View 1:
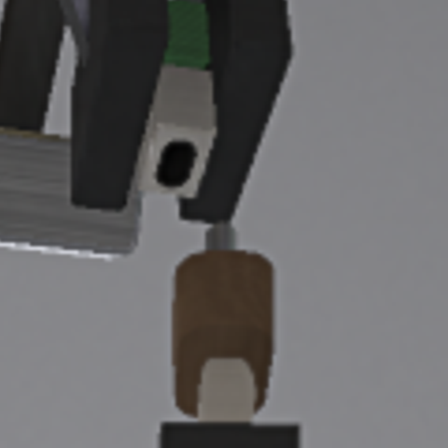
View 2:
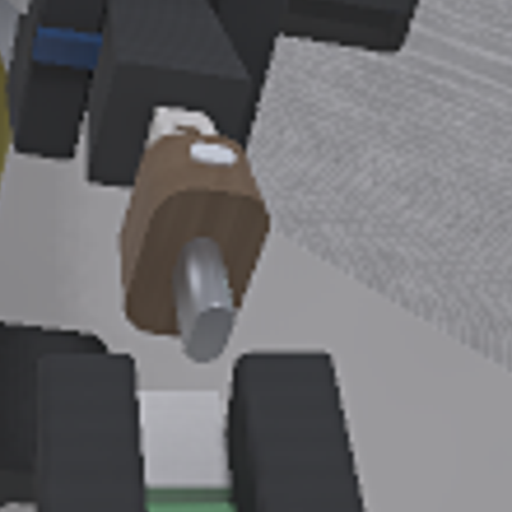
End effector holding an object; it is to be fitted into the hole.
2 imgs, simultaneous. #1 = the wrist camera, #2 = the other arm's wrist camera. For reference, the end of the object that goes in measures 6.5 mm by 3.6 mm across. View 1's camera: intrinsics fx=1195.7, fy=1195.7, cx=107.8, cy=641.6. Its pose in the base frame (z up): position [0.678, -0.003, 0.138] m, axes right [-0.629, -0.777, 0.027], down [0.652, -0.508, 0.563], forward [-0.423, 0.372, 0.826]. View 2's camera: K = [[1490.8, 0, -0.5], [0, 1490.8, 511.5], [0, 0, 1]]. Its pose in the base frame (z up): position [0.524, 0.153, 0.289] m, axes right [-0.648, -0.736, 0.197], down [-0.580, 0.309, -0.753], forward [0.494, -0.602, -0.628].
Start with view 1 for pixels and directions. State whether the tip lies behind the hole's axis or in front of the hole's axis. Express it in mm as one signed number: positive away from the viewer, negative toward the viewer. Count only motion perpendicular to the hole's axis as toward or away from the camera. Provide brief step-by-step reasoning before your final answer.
View 1: tip at [219, 243], hole at [176, 164]
View 2: tip at [210, 335], hole at [167, 433]
Let g be the gap along the axis, d the offset away from view 1's camera, and s the offset to the right in view 1
s ≈ 4.4 mm
In view 1 it looks 8.7 mm out along the axis: 0.68 g + 0.74 d - 0.02 s = 8.7
In view 2 it looks 4.4 mm across the axis (right is positive): 0.43 d + 0.9 s = 4.4
Solving: g = 11.8 mm, d = 1.0 mm
So: 1.0
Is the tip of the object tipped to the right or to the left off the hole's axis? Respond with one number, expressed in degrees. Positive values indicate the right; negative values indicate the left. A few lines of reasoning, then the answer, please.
Tip at [219, 243]
20 mm back along its center line: [223, 383]
If it were straight, that would be at [231, 386]
The difference has a component of 7.6 px to the left
At about 9.56 px/mm, that's 7.6 / 9.56 = 0.8 mm
Its tail end leans asin(0.8 / 20) = 2° that way, so its tip points to the right
So: 2
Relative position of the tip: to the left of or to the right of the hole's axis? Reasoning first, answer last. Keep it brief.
Tip at [219, 243], hole at [176, 164]
Gap along the axis ≈ 11.9 mm
Pushed straight in, it lands at [213, 167]
Its miss has a component of 37.4 px to the right
Scale that way ≈ 8.6 px/mm
Offset = 37.4 / 8.6 = 4.3 mm
So: Right
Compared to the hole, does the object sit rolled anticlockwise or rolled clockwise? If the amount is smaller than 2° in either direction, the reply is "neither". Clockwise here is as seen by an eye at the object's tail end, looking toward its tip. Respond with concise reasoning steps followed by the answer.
Across its tip, its midline runs from [203, 243] to [235, 244]
Matched to the hole, that would run from [204, 241] to [235, 246]
So it's rolled about 11° anticlockwise
So: Anticlockwise
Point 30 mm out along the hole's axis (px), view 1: [188, 369]
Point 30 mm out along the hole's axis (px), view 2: [144, 202]
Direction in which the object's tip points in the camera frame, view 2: [0.04, 0.73, -0.68]
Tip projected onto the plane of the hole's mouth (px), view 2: [223, 435]
